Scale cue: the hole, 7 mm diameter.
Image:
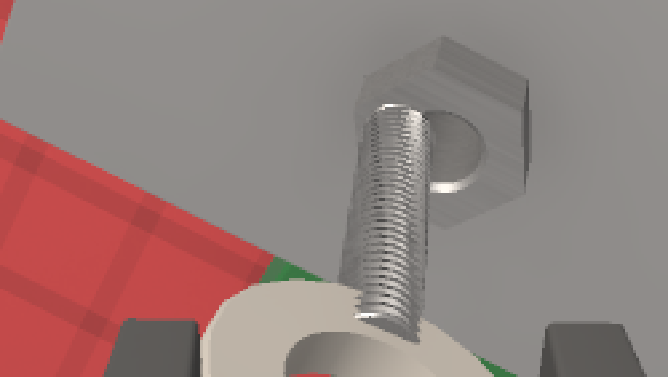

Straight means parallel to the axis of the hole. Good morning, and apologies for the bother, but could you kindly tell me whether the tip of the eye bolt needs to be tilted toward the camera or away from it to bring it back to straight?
Toward
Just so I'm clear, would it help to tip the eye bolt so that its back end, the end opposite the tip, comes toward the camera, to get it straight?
No
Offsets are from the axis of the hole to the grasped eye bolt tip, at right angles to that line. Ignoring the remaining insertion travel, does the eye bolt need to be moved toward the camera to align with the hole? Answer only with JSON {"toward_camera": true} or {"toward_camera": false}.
{"toward_camera": false}
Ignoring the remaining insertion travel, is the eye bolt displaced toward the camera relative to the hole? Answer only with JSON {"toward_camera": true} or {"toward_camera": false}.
{"toward_camera": true}
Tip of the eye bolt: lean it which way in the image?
Right
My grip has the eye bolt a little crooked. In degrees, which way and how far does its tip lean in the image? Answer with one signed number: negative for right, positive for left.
5.5°
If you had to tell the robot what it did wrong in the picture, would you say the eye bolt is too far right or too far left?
I'd say it's too far left.
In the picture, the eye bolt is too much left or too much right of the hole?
Too much left
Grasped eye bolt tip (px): [397, 134]
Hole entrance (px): [439, 152]
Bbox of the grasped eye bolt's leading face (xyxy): [362, 102, 432, 165]
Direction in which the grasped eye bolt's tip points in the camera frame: [0.11, -0.49, 0.86]
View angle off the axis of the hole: 33.6 degrees
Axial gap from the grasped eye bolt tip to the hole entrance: 1.8 mm
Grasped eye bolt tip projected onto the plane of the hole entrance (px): [401, 122]
